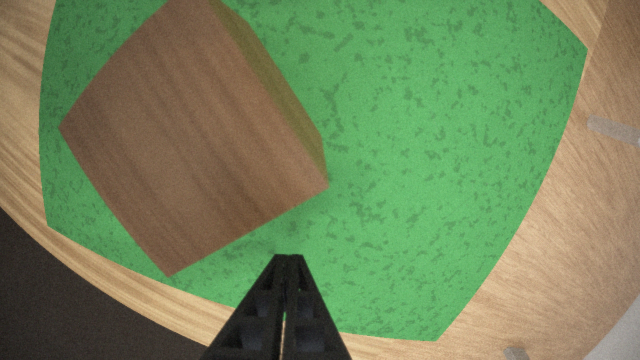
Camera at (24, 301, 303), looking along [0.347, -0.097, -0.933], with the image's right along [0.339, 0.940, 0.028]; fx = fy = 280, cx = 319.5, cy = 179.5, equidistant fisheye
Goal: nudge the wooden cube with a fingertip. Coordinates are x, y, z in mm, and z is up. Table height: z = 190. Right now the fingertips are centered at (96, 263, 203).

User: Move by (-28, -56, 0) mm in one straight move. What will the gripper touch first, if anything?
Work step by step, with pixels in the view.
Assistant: Path of the gripper's tip: (289, 267) to (162, 249)
Height above the table: 13 mm to 13 mm
Nothing is in the way.
Answer: Nothing
